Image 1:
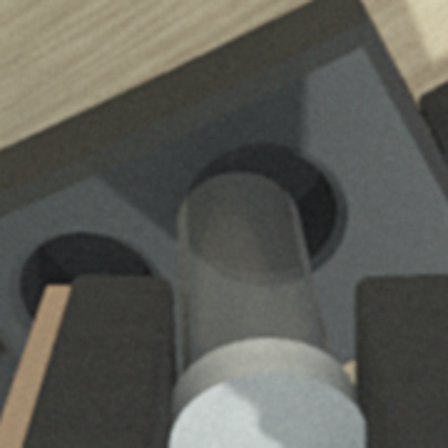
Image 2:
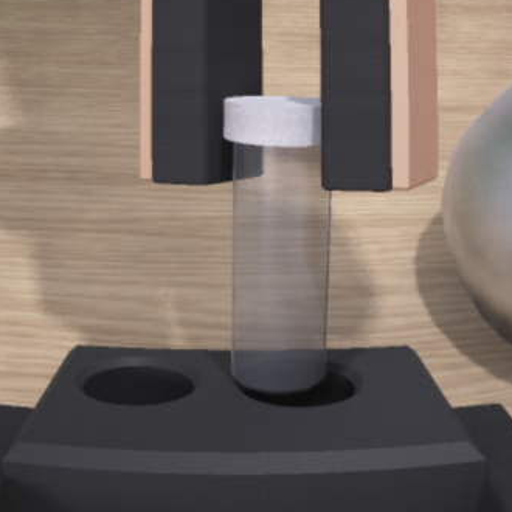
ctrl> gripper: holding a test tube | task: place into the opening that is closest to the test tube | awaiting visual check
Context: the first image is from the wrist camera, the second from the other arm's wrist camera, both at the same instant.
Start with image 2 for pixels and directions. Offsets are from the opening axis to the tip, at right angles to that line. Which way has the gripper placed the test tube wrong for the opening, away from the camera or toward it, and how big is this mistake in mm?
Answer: Away from the camera, 1.2 mm.
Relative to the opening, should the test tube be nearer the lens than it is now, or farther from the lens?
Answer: Nearer
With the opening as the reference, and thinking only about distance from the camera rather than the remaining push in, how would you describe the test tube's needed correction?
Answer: Closer to the camera
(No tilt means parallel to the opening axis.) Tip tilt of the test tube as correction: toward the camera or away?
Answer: As correction, the tip should be tilted 3.1° toward the camera.
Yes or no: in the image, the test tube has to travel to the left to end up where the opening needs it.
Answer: No
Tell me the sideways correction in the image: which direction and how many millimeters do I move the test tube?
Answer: Right, 3.7 mm
